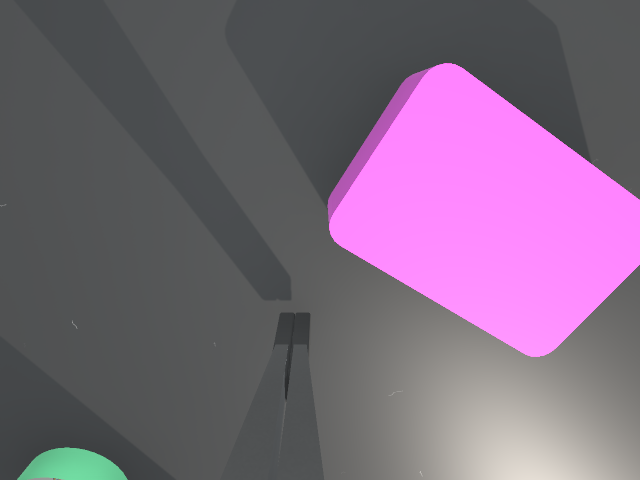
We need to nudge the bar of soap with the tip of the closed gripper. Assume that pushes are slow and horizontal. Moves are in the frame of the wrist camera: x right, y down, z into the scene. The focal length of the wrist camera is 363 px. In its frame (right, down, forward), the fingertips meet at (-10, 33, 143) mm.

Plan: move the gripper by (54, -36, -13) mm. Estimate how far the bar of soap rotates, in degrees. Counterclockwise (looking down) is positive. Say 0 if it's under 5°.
0

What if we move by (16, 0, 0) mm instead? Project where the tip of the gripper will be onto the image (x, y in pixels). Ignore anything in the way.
(336, 323)

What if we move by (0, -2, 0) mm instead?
(295, 317)
